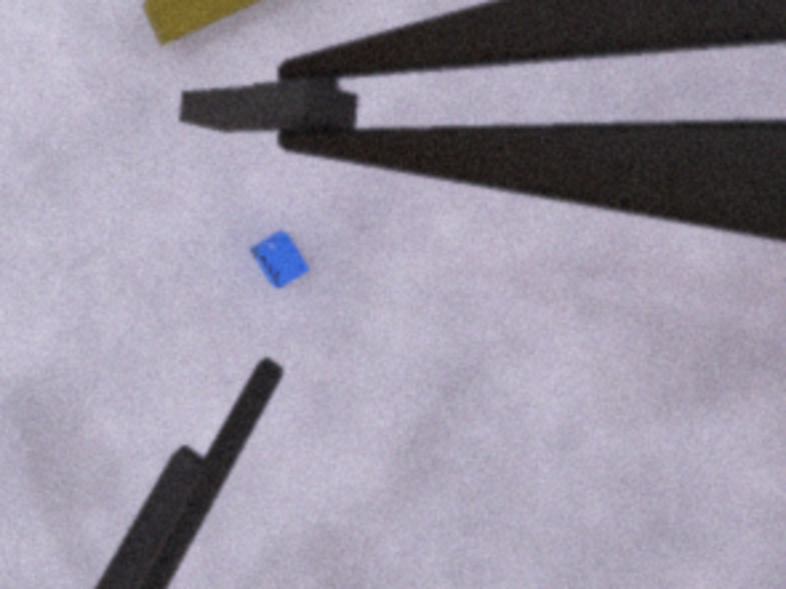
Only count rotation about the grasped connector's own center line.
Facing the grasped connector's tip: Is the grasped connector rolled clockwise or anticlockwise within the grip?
anticlockwise
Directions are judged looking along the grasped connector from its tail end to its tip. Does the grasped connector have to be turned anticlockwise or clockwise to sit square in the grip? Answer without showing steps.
anticlockwise
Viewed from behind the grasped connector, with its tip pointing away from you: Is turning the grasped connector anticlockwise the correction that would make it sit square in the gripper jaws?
yes
